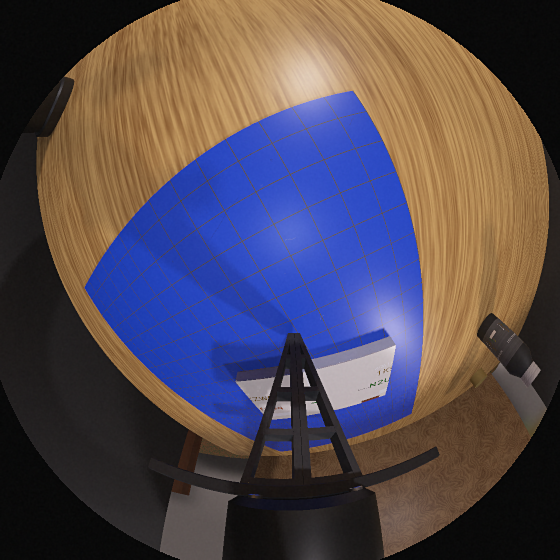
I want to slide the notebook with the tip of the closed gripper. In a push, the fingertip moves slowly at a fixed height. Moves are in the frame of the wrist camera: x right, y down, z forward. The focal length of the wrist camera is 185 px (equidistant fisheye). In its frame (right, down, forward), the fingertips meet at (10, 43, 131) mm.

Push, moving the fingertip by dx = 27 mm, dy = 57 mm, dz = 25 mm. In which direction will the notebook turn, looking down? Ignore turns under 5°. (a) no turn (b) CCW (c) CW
a

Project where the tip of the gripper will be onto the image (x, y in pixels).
(318, 383)

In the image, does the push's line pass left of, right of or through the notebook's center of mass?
Through it

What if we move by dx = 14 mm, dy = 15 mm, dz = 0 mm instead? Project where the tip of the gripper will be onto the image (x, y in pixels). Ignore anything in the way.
(312, 355)
